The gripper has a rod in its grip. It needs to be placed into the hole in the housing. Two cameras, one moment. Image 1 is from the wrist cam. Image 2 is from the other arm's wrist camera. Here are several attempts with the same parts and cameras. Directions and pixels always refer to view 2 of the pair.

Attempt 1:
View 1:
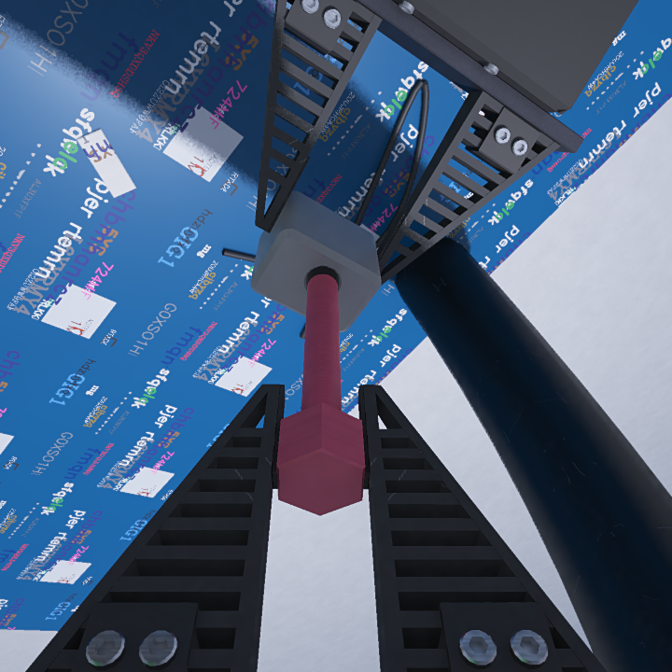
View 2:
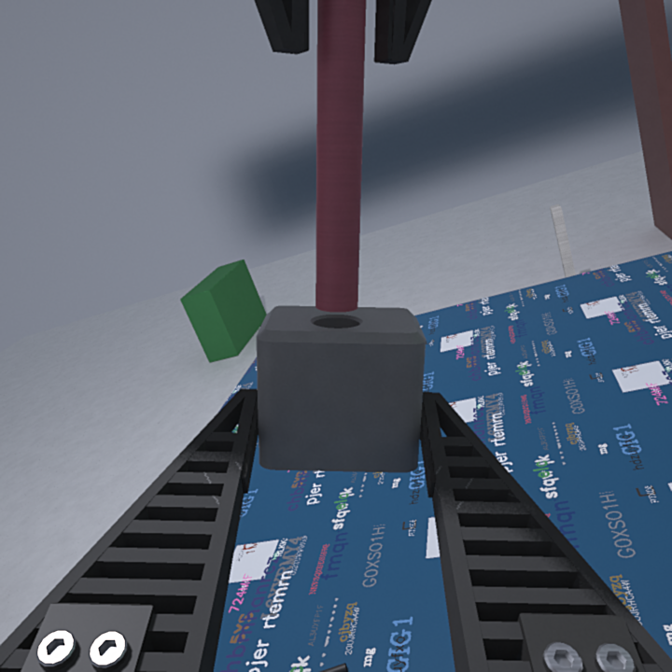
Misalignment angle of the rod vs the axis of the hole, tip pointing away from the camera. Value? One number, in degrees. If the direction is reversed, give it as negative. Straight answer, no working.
0
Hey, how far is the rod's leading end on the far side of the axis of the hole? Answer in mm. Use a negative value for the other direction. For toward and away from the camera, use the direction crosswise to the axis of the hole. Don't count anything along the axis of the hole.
0
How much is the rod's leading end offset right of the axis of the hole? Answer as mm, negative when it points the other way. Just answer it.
0
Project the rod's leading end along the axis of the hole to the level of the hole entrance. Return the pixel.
[336, 321]

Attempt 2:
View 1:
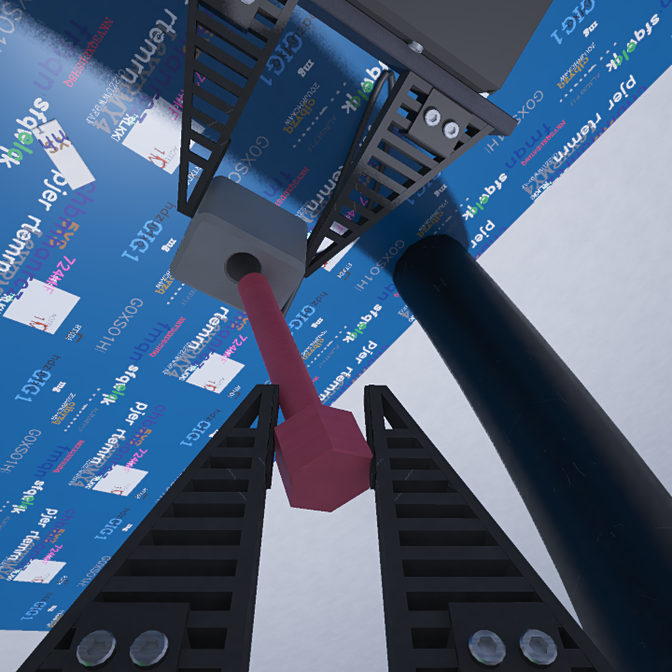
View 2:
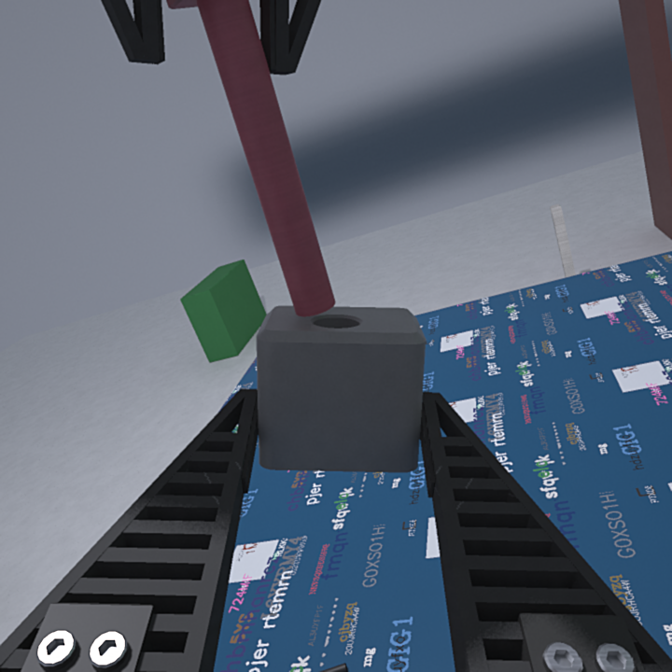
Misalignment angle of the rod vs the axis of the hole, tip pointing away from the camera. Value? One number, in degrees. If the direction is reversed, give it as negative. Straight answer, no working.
7
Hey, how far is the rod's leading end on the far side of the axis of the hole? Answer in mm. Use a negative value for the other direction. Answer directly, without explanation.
3
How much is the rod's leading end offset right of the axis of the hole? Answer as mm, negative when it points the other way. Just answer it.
-5
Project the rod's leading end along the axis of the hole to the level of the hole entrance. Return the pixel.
[315, 317]

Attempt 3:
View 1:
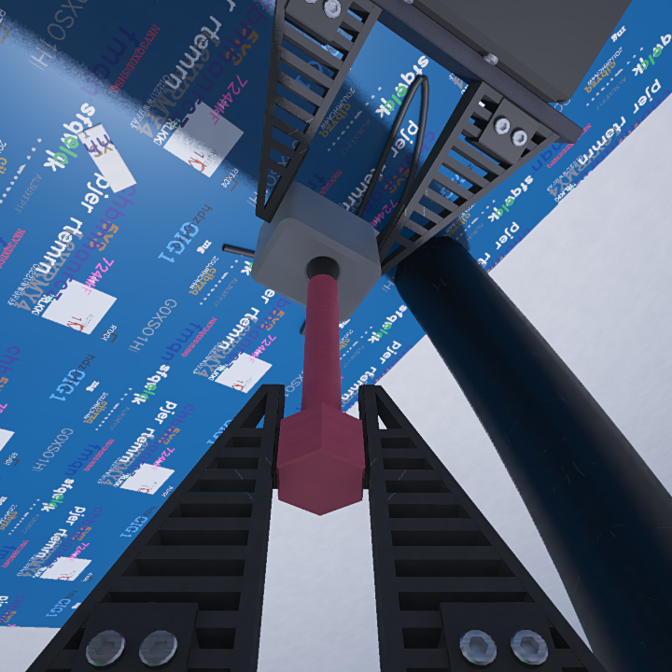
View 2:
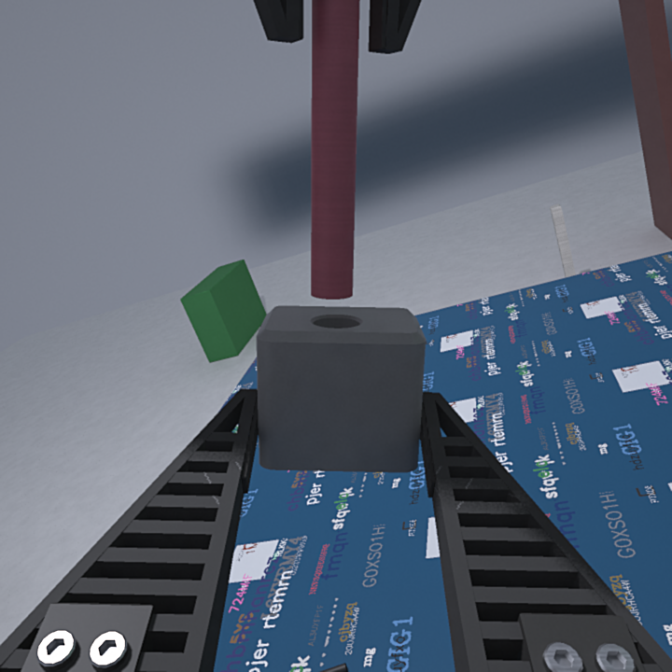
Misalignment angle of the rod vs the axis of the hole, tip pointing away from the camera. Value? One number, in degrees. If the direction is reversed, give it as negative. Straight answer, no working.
0
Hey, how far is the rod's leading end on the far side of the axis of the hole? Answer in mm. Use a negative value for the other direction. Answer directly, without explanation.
2
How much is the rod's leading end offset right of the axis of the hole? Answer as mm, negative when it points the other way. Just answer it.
-1
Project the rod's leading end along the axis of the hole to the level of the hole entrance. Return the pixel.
[331, 318]

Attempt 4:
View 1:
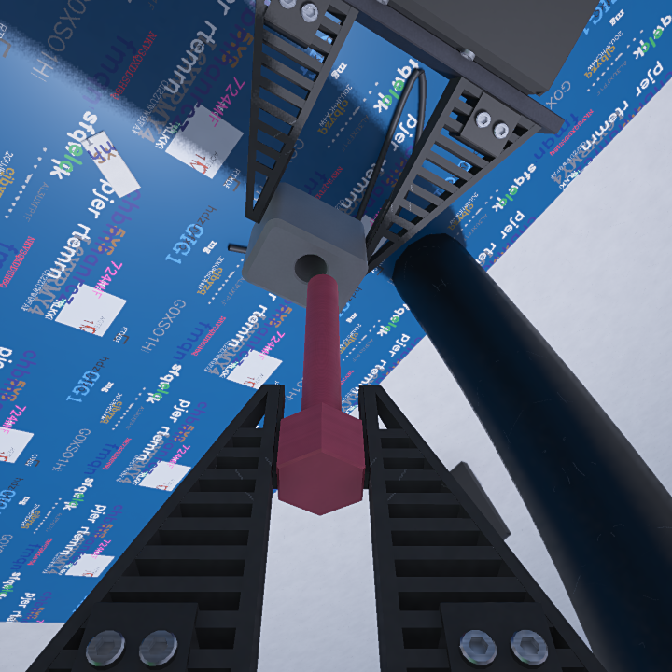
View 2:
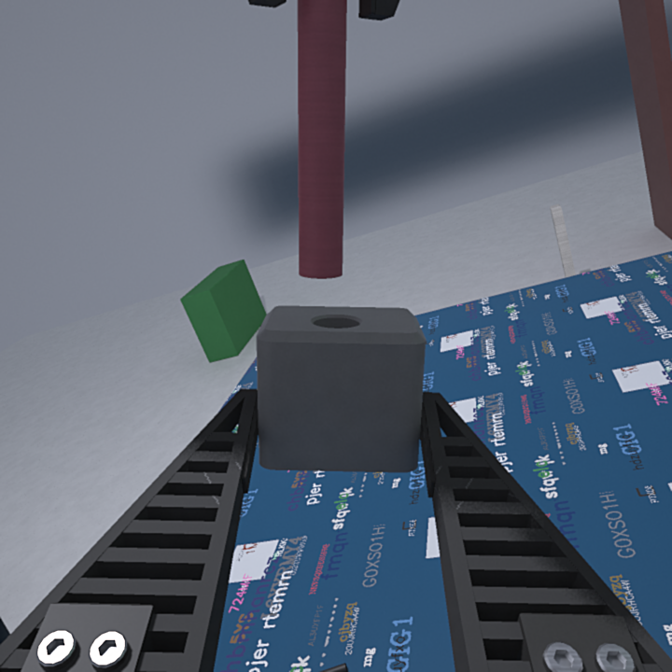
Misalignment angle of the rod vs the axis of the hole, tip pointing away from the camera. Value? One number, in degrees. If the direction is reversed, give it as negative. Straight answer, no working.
1
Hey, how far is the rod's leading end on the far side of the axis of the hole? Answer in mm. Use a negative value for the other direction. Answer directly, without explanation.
-2
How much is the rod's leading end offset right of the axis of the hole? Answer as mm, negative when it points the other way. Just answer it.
-4
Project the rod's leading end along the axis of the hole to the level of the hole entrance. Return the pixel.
[320, 322]

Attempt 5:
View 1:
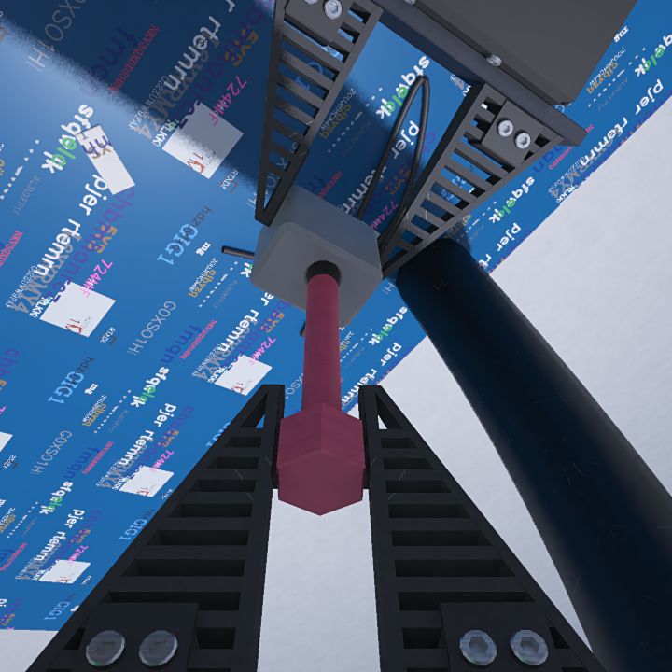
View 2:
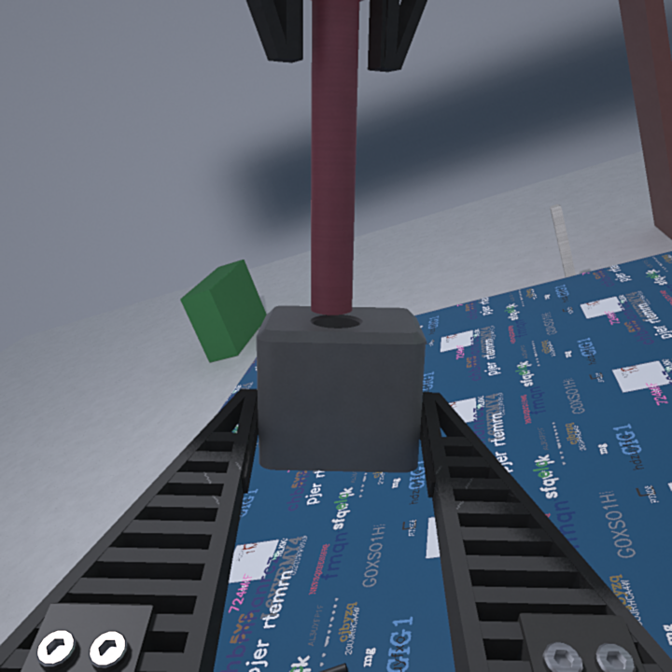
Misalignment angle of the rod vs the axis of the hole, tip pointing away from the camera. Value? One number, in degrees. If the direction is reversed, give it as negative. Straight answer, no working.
0
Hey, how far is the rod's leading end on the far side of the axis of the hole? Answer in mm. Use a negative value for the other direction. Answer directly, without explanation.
3
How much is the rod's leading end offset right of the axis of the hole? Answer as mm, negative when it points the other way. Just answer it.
-1
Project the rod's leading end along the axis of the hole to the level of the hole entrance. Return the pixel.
[331, 318]
